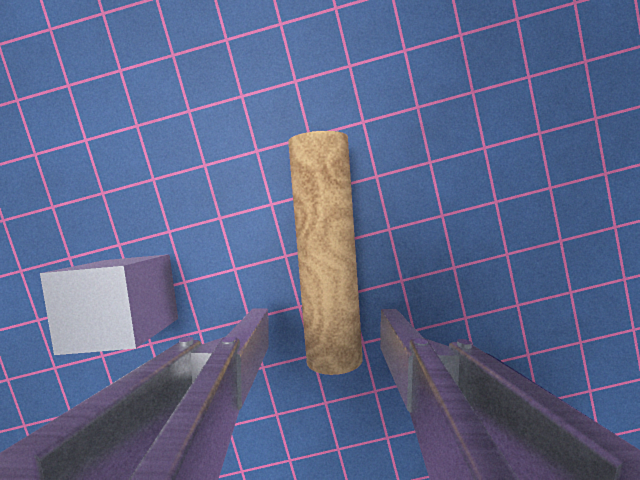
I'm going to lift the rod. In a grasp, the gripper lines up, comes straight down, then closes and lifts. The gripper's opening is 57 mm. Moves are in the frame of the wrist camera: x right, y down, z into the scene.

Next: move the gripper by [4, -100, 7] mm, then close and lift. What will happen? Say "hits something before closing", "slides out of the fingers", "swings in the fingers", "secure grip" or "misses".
secure grip

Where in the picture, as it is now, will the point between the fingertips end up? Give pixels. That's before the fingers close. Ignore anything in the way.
[331, 136]

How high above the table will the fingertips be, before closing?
12 mm

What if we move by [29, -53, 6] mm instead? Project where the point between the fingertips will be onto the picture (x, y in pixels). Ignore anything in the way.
[379, 225]

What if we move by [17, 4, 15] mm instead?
[354, 328]

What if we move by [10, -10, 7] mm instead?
[342, 305]
